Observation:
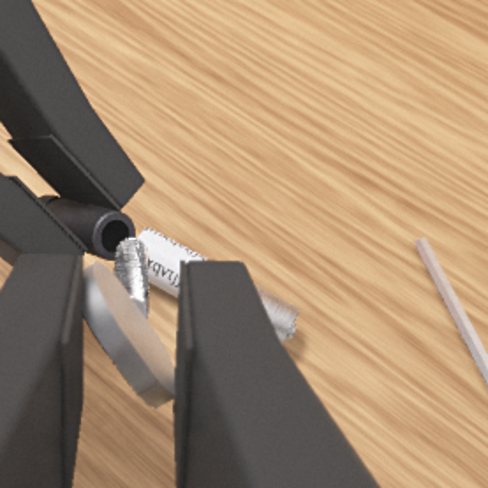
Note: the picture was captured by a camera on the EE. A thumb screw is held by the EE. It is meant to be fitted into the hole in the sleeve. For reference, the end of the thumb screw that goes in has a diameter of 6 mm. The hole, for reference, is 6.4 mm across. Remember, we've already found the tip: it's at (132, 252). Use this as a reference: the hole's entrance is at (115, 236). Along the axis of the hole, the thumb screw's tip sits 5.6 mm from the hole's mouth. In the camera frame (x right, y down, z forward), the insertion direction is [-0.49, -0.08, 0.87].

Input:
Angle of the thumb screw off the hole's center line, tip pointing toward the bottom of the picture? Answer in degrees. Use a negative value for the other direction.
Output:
-17
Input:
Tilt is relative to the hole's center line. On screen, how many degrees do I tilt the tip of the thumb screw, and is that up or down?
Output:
17°, down
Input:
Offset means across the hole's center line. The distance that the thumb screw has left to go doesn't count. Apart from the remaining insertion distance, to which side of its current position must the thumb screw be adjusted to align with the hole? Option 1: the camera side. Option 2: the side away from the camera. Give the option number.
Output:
1
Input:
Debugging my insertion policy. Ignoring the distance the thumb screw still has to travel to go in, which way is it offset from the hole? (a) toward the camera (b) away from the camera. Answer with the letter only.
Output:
b
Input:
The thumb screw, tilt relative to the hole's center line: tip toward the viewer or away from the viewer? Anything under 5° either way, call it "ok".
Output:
away
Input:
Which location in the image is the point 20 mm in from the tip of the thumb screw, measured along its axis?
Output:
(129, 291)
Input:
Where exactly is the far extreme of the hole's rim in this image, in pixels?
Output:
(128, 240)
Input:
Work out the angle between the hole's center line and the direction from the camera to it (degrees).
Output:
33
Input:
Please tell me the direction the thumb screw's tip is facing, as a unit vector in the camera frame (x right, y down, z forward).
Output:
[0.07, -0.20, 0.98]
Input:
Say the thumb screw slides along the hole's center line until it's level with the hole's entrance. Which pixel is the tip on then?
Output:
(116, 247)
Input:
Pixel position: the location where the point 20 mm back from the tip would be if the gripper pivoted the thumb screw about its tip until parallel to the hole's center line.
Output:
(199, 274)
